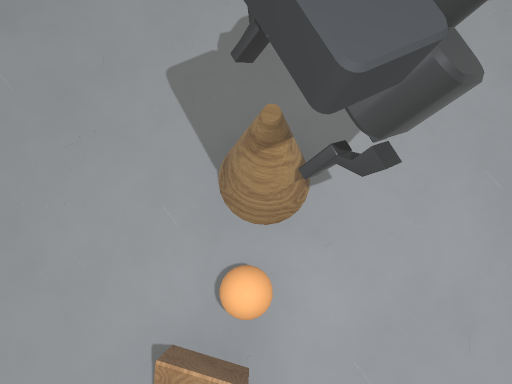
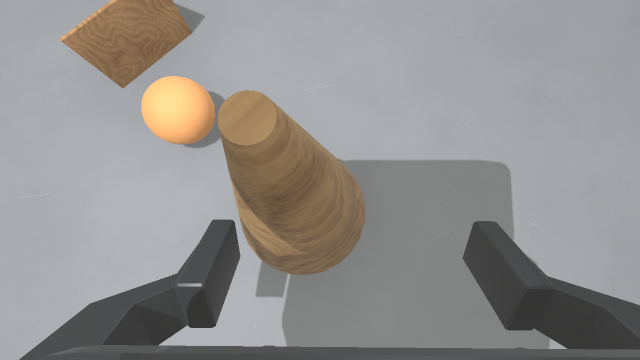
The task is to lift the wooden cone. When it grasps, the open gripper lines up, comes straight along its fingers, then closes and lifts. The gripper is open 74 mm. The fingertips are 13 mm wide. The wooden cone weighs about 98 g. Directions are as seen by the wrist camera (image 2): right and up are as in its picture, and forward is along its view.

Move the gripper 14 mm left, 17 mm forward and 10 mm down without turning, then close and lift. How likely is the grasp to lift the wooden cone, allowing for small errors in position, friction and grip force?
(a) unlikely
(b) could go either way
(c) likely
a
